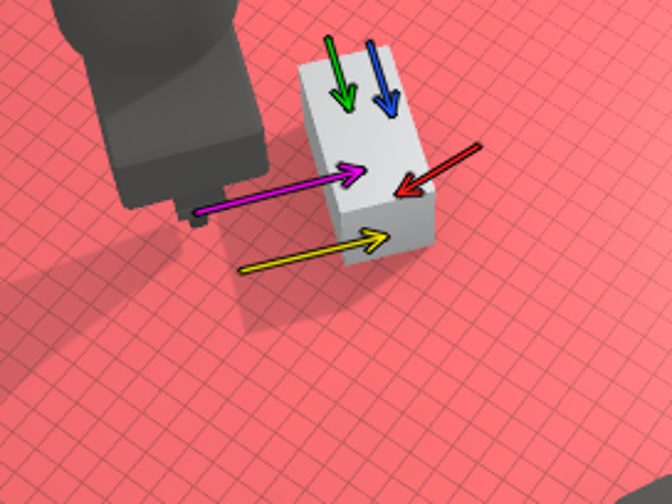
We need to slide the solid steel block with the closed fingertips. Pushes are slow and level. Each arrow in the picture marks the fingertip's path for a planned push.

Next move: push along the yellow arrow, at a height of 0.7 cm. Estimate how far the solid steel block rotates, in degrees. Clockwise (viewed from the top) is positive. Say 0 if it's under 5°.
-29
